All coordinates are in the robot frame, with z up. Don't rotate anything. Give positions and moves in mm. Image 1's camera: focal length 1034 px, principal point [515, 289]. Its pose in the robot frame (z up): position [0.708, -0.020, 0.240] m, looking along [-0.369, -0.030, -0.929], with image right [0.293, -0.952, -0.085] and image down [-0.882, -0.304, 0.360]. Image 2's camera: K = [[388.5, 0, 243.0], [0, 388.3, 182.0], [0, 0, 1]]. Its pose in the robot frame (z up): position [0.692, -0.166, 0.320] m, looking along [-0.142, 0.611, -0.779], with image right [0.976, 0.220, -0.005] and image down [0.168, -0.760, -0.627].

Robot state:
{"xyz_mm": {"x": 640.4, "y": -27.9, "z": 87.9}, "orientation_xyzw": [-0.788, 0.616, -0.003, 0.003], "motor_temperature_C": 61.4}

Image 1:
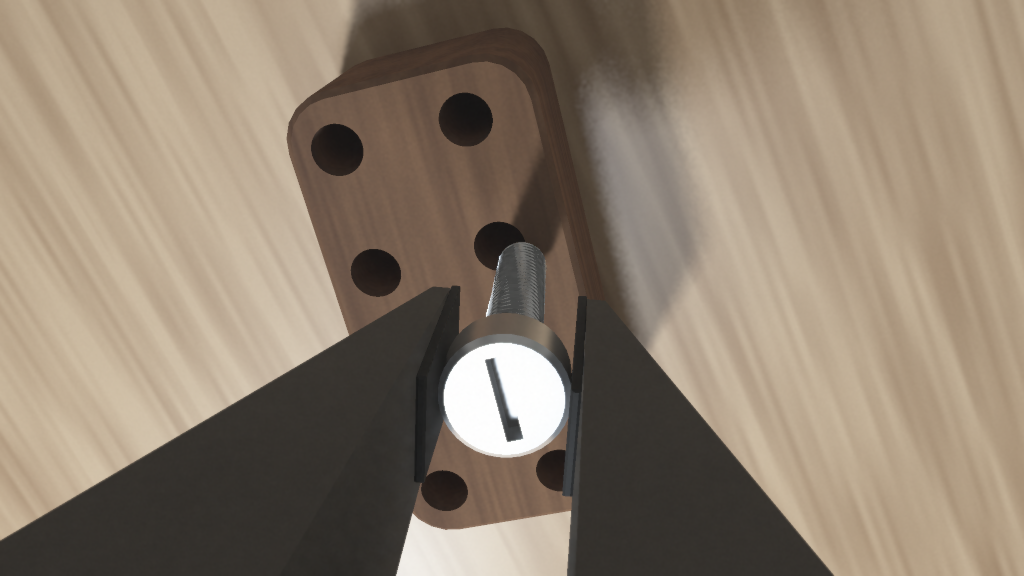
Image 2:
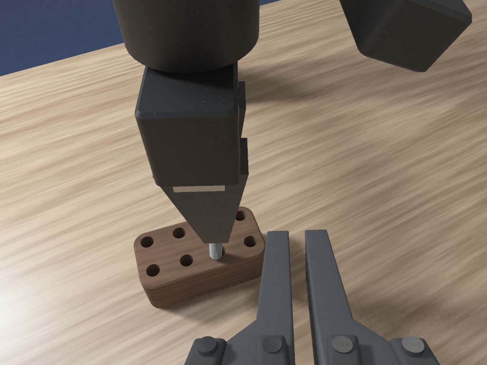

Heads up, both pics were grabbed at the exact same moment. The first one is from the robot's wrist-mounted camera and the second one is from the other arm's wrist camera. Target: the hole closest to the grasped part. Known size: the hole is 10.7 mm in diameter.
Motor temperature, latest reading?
61.4 C
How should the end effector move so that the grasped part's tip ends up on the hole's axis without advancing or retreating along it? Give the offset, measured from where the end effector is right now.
{"x": 0.9, "y": 5.4, "z": 0.0}
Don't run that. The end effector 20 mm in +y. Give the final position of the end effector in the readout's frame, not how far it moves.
{"x": 640.4, "y": -7.9, "z": 87.9}
